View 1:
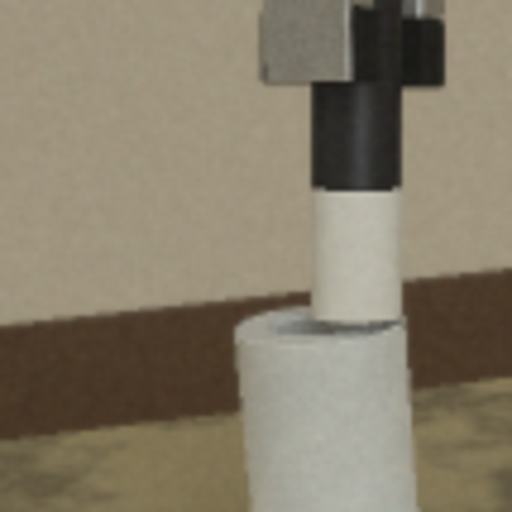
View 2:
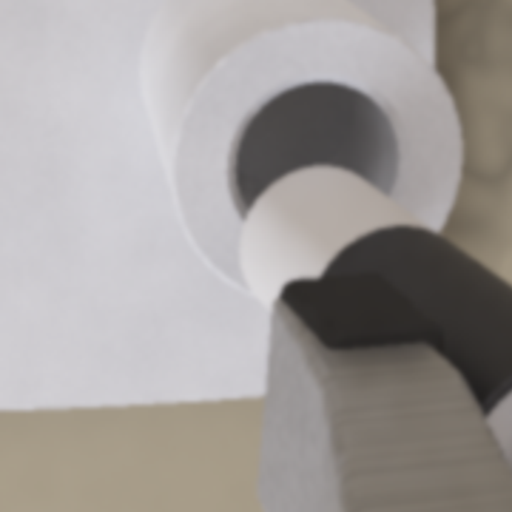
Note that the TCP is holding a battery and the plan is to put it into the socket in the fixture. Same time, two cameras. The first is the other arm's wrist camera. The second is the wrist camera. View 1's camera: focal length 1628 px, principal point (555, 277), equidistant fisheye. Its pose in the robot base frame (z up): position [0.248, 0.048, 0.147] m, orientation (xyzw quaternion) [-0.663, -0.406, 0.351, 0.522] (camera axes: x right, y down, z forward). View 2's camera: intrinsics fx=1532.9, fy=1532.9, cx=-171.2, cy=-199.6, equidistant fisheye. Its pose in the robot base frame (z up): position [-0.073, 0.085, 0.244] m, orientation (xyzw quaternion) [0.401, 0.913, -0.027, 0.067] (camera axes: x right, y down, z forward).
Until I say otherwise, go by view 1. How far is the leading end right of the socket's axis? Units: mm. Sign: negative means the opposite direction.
7.4
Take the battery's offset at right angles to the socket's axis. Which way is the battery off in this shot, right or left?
It's off to the right.
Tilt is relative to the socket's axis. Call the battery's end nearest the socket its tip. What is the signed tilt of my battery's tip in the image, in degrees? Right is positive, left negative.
-4°
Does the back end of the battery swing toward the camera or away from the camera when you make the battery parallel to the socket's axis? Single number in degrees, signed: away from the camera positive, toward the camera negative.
-7
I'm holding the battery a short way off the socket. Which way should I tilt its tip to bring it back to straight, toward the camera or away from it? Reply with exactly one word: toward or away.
away
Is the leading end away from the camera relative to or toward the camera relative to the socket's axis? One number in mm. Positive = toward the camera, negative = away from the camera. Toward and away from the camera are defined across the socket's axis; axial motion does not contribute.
4.8
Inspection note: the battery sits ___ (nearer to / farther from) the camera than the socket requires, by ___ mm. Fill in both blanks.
Nearer to, 4.8 mm
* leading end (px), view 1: (355, 319)
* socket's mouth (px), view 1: (319, 322)
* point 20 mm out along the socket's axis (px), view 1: (312, 226)
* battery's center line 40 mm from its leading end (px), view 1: (356, 119)
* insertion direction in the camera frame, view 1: [0.04, 0.98, 0.21]
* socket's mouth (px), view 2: (319, 165)
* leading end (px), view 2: (313, 241)
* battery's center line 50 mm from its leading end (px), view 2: (484, 396)
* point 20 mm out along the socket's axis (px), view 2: (351, 211)
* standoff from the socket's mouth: 1.3 mm
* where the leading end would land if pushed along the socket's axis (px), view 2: (312, 238)
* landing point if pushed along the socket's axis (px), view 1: (356, 325)
